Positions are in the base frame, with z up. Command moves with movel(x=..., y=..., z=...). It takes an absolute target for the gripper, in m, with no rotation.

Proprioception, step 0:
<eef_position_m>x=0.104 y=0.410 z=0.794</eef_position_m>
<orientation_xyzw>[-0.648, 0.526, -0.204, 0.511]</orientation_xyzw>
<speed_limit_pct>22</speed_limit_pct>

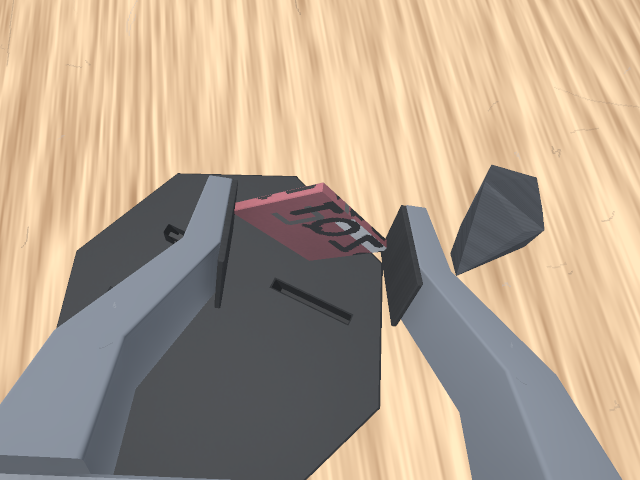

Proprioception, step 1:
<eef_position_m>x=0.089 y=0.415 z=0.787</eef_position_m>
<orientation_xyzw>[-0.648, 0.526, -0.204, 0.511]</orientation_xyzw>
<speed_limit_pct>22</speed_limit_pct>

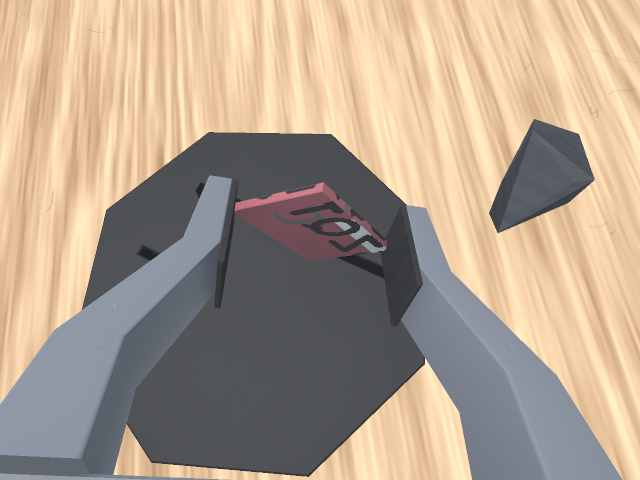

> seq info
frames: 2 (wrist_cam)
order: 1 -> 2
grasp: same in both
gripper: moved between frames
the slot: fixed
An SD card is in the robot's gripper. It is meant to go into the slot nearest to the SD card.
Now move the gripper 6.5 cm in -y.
movel(x=0.089, y=0.350, z=0.787)
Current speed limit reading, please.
22%
